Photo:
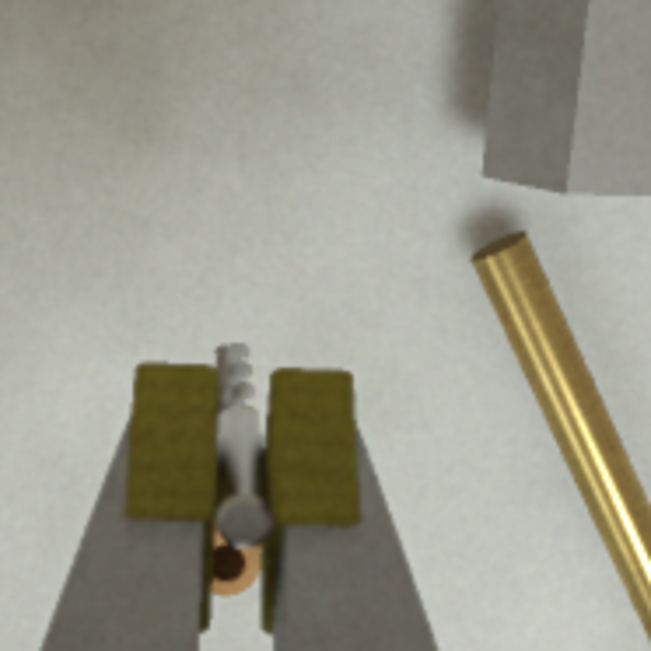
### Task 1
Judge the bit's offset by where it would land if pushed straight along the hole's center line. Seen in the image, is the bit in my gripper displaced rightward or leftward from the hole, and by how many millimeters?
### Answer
Rightward, 1.1 mm

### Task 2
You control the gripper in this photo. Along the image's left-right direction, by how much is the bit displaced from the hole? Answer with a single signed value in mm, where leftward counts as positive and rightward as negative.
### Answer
-1.1 mm

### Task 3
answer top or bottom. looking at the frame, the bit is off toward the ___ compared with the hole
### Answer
top
